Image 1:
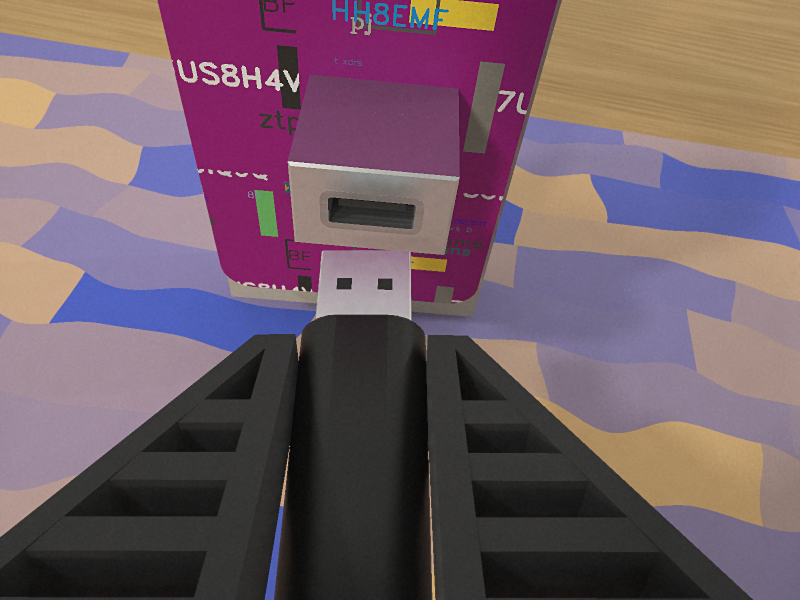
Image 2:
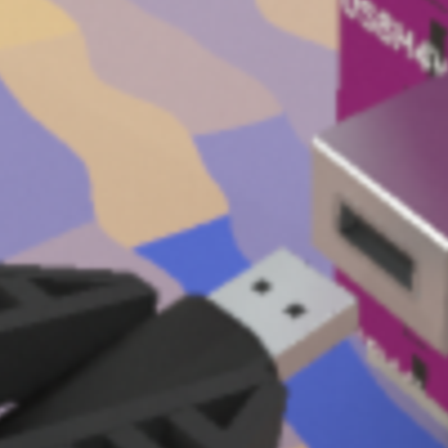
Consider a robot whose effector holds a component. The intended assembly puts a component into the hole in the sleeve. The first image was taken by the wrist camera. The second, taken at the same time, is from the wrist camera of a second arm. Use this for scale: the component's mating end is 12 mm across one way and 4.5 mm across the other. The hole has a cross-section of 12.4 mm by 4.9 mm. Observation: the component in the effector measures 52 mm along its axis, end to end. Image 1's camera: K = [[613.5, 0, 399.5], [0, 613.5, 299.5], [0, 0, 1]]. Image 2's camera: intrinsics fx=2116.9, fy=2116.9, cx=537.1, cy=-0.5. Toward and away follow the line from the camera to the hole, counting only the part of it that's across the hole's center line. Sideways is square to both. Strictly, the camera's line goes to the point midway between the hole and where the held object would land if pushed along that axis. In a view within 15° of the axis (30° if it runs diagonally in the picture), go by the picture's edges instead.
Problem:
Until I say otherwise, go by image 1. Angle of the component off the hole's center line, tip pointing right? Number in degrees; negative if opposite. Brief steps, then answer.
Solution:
Tip at (366,259)
30 mm back along its center line: (358,475)
If it were straight, that would be at (342,467)
The difference has a component of 16.4 px right
At about 9.21 px/mm, that's 16.4 / 9.21 = 1.8 mm
Its rear end leans asin(1.8 / 30) = 3° that way, so its tip points left
=> -3
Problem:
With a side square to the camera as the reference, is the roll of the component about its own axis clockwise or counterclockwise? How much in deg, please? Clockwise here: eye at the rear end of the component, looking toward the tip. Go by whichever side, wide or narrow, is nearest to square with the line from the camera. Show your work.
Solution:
Across its tip, its midline runs from (323,259) to (410,259)
Square to the camera, that would run from (322,257) to (410,261)
So it's rolled about 3° counterclockwise
=> Counterclockwise, 3°
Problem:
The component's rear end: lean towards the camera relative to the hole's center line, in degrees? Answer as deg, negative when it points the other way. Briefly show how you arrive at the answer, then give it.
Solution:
Tip at (366,259)
30 mm back along its center line: (358,475)
If it were straight, that would be at (342,467)
The difference has a component of 7.3 px farther from the camera
At about 3.61 px/mm, that's 7.3 / 3.61 = 2.0 mm
Its rear end leans asin(2.0 / 30) = 4° that way, so its tip points closer to the camera
=> -4
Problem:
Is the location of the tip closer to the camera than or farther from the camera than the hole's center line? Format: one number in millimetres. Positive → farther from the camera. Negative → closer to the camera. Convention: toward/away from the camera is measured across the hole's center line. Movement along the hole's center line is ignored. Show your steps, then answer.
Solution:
Image 1: tip at (366,259), hole at (371,213)
Image 2: tip at (321,287), hole at (376,246)
Let g be the gap along the axis, d the offset away from image 1's camera, and s the offset to the right in image 1
s ≈ 0.1 mm
In image 1 it looks 6.3 mm out along the axis: 0.7 g + 0.72 d = 6.3
In image 2 it looks 1.1 mm across the axis (down is positive): 0.62 d + 0.79 s = 1.1
Solving: g = 7.3 mm, d = 1.6 mm
=> 1.6
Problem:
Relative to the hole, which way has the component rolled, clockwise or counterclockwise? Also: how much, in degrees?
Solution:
Counterclockwise, 4°
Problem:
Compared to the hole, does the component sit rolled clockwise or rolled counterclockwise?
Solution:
Counterclockwise
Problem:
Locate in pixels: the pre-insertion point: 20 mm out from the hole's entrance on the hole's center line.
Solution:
(358,327)
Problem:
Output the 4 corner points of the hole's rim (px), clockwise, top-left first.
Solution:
(327,196), (416,204), (413,229), (328,221)
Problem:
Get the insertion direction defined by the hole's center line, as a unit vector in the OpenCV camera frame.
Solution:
[0.05, -0.79, 0.62]
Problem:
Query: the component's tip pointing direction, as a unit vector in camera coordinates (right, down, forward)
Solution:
[0.00, -0.83, 0.56]
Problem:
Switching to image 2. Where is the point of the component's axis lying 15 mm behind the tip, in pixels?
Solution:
(211,361)
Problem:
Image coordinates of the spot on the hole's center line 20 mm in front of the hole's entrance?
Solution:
(224,327)
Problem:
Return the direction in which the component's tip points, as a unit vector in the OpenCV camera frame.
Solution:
[0.69, -0.43, 0.58]
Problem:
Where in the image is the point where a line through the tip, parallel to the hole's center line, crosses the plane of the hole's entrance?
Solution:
(375,257)
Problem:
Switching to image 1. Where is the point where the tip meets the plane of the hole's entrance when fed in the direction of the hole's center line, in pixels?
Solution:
(371,221)
